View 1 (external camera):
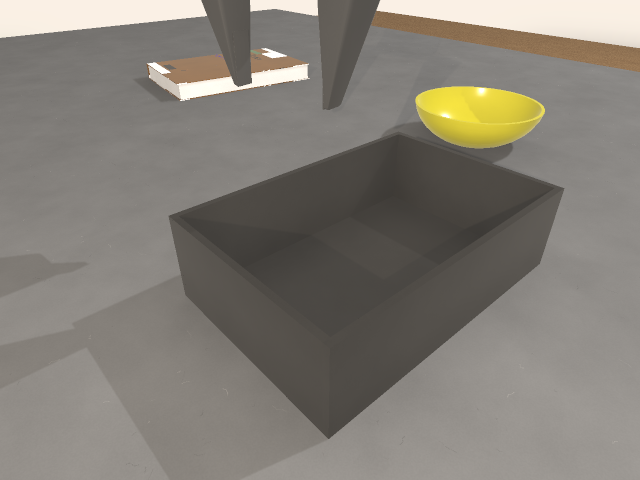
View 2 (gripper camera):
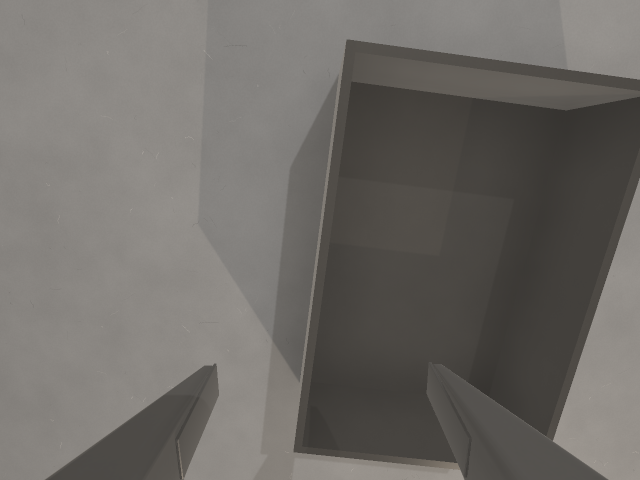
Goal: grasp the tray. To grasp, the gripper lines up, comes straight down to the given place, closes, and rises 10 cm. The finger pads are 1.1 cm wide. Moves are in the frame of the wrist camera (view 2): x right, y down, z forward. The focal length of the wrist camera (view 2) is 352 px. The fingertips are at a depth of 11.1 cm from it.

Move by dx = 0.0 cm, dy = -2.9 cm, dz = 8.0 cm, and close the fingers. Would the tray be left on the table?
No

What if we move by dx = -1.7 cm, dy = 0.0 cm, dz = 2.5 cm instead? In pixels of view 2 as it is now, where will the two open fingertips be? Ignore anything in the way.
(192, 353) and (364, 352)
